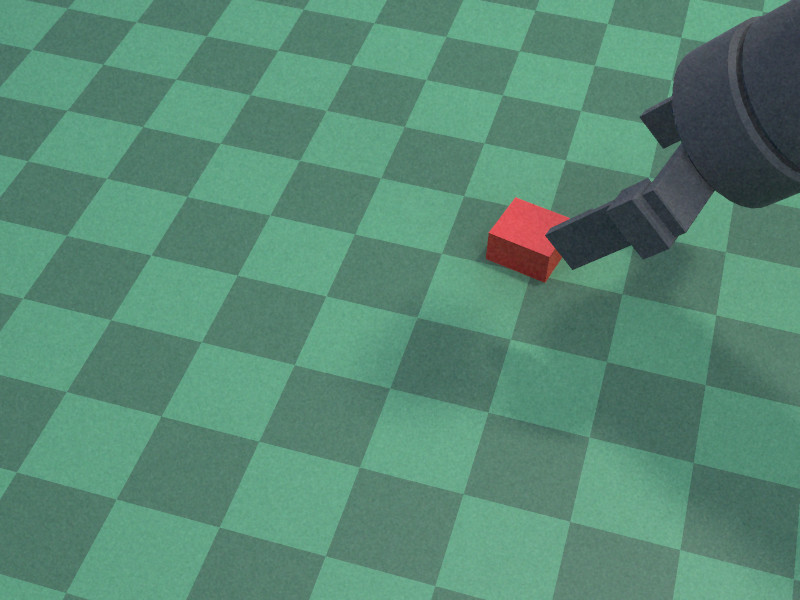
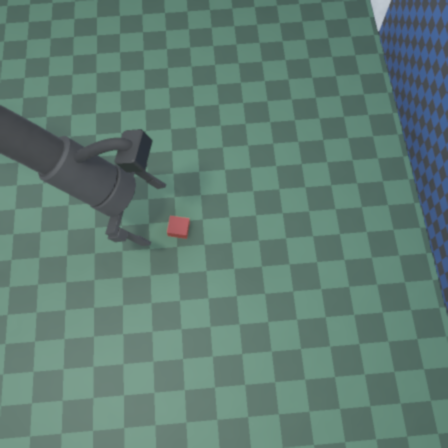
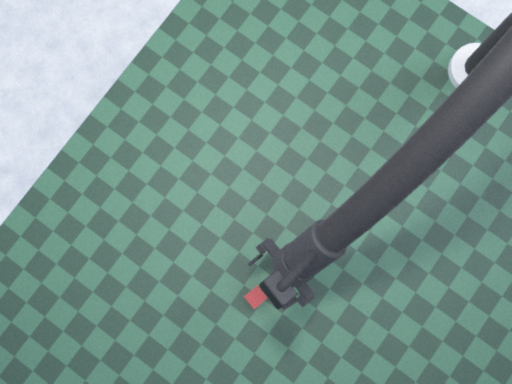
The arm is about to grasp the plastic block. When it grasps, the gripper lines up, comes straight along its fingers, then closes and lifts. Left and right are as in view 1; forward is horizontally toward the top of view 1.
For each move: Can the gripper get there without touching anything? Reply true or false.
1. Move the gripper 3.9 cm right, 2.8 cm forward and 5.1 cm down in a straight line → false
